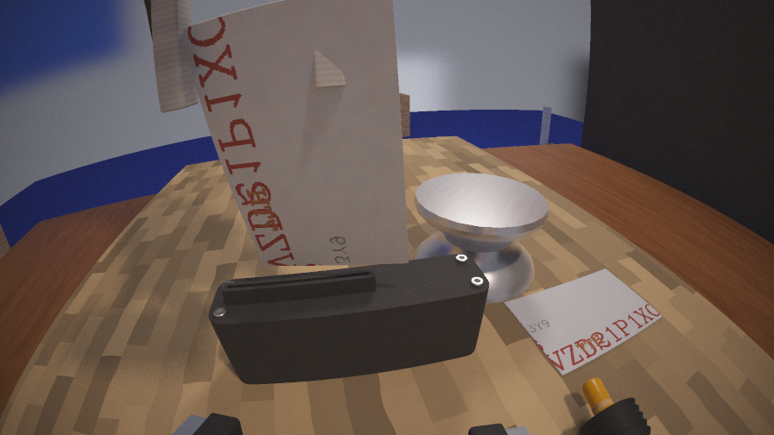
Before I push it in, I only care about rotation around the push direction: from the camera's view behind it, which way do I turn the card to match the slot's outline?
Counterclockwise
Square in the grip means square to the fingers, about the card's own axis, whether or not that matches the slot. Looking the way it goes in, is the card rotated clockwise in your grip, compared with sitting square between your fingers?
Yes
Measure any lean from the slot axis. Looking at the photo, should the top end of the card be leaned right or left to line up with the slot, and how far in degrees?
Right, 6°
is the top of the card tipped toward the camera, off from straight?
yes
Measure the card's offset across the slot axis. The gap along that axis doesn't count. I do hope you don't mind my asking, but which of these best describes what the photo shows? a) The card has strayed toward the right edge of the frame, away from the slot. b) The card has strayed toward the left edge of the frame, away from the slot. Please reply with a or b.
a
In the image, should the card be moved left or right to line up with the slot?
Left
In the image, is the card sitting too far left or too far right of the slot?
Right
